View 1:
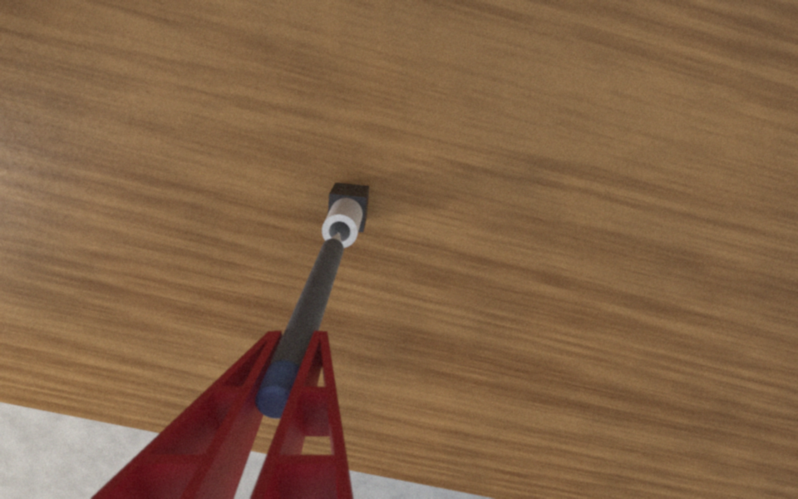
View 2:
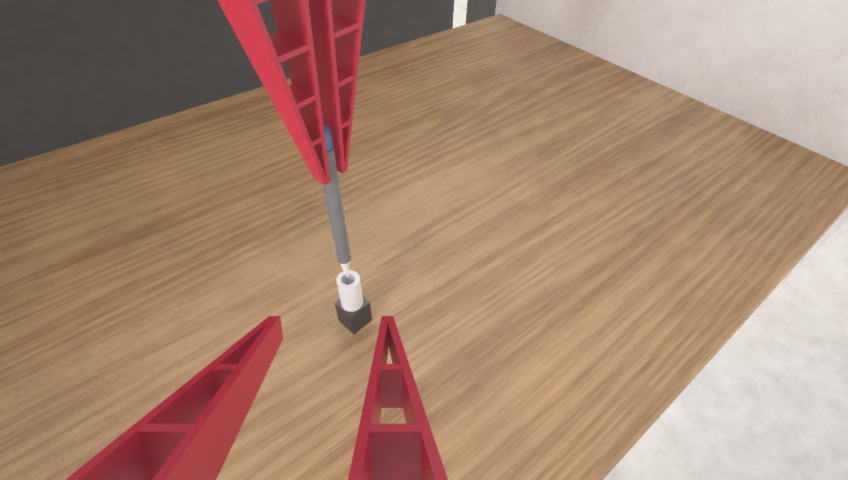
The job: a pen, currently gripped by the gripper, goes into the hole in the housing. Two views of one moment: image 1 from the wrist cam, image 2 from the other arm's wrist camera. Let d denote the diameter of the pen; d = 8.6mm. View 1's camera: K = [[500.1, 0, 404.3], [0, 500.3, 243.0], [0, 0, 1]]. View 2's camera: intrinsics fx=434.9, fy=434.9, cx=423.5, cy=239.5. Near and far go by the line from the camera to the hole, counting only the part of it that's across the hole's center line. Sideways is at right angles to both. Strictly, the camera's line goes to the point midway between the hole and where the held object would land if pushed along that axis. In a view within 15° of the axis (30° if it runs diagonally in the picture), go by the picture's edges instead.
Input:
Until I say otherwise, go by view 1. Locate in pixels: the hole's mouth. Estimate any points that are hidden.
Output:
(339, 231)
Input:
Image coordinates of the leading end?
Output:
(338, 233)
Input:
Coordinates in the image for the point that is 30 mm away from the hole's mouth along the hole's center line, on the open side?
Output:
(329, 257)
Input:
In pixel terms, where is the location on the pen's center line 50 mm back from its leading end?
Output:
(320, 283)
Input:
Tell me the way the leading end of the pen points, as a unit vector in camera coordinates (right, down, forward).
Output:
[0.00, -0.35, 0.94]
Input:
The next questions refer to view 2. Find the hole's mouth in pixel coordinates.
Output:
(348, 279)
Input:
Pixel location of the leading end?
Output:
(347, 276)
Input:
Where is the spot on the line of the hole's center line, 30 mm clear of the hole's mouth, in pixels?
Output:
(342, 248)
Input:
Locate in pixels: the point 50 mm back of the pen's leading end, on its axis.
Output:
(337, 222)
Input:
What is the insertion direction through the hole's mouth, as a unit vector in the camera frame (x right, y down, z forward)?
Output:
[-0.02, 0.68, 0.73]
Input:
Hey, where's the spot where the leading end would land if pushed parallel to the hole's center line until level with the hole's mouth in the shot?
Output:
(347, 279)
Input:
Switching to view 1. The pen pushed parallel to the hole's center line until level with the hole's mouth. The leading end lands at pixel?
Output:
(339, 231)
